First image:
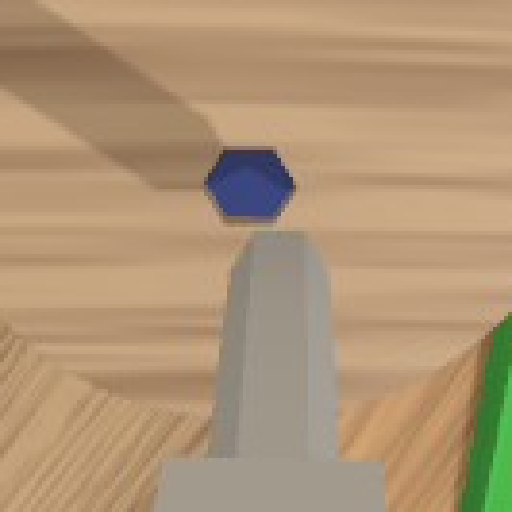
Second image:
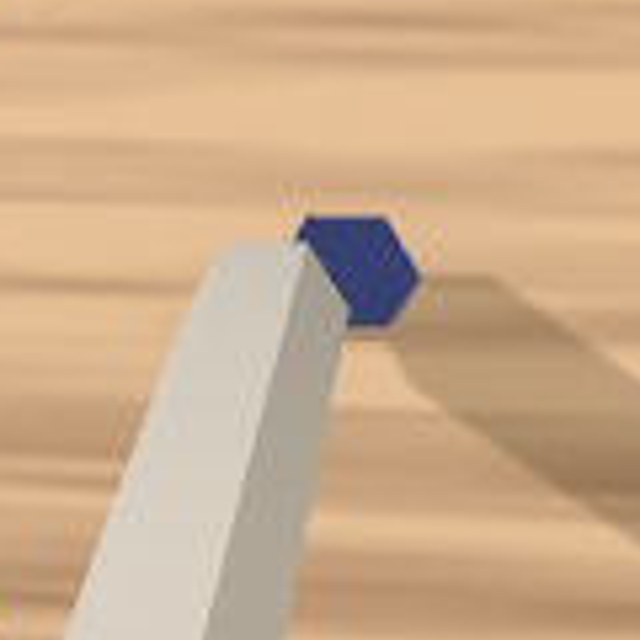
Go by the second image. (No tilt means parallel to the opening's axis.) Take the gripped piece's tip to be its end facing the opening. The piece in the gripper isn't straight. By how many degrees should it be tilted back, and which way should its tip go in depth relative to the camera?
3°, tip away from the camera
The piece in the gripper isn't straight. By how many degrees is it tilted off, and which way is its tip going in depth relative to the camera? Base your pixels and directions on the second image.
3°, tip toward the camera
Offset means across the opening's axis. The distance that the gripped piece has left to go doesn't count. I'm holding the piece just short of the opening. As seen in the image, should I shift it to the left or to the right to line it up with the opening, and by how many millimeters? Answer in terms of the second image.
To the right, 6.1 mm
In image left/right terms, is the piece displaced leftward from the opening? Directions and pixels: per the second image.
Yes
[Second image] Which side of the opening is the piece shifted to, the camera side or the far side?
The camera side, 3.1 mm.
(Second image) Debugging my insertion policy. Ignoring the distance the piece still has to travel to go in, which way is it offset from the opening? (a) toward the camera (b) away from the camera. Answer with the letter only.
a
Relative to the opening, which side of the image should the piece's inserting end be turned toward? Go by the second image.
Right
